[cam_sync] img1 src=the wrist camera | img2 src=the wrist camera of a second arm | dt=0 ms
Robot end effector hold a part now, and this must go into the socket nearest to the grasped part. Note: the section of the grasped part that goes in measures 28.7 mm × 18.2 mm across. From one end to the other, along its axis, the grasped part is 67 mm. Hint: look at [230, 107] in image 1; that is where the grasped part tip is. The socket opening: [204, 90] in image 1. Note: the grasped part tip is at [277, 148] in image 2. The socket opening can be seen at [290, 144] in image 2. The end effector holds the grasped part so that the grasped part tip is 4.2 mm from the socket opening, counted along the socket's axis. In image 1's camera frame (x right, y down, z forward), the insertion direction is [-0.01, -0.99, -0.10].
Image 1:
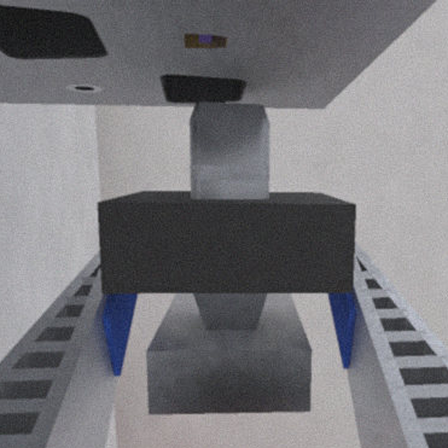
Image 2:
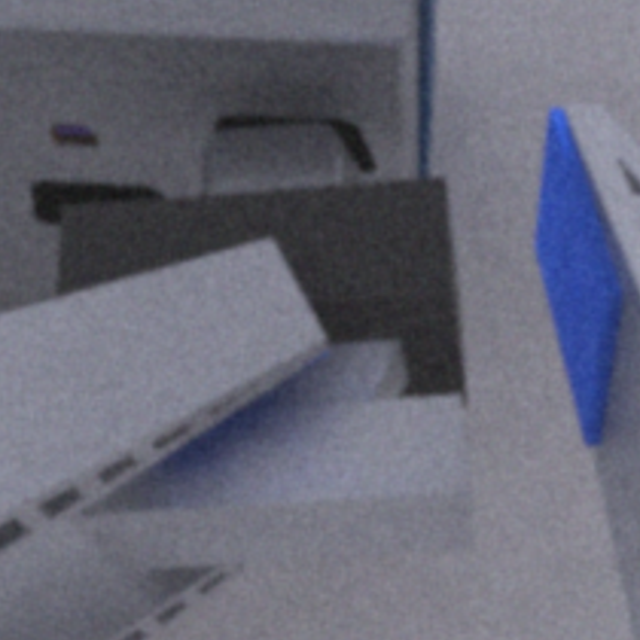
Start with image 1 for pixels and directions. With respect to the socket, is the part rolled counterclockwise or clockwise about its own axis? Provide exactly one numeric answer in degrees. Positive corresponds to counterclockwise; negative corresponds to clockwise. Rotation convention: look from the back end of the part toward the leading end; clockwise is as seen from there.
4

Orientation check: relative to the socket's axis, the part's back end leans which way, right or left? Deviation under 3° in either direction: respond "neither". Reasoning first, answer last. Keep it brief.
Leading end at [230, 107]
50 mm back along its center line: [232, 308]
If it were straight, that would be at [235, 311]
The difference has a component of 2.5 px left
At about 3.92 px/mm, that's 2.5 / 3.92 = 0.6 mm
Its back end leans asin(0.6 / 50) = 1° that way, so its leading end points right
Answer: neither

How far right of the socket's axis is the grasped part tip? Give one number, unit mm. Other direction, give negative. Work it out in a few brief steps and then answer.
Leading end at [230, 107], socket at [204, 90]
Gap along the axis ≈ 4.2 mm
Pushed straight in, it lands at [230, 90]
Its miss has a component of 26.5 px right
Scale that way ≈ 4.15 px/mm
Offset = 26.5 / 4.15 = 6.4 mm
Answer: 6.4

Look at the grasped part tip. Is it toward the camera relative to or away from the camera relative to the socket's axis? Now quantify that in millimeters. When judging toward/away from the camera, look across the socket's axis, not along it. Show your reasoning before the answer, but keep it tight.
Image 1: leading end at [230, 107], socket at [204, 90]
Image 2: leading end at [277, 148], socket at [290, 144]
Let g be the gap along the axis, d the offset away from image 1's camera, and s the offset to the right in image 1
s ≈ 6.4 mm
In image 1 it looks 3.8 mm out along the axis: 0.98 g + 0.22 d = 3.8
In image 2 it looks -2.3 mm across the axis (right is positive): 0.99 d - 0.16 s = -2.3
Solving: g = 4.2 mm, d = -1.3 mm
Answer: Toward, 1.3 mm

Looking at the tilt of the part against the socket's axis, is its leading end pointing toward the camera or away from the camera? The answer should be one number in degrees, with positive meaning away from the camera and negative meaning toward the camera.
-6
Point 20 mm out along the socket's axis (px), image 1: [206, 174]
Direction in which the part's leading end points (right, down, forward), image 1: [0.01, -0.98, -0.20]
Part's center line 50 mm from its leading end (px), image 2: [280, 429]
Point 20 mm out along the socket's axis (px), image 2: [280, 248]
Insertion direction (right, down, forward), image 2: [0.06, -0.90, 0.42]
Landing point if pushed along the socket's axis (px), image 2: [279, 126]

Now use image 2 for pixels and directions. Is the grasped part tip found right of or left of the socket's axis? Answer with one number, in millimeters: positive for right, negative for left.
-2.3

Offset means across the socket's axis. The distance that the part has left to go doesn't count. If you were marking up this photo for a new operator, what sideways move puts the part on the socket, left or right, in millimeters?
Right, 2.3 mm
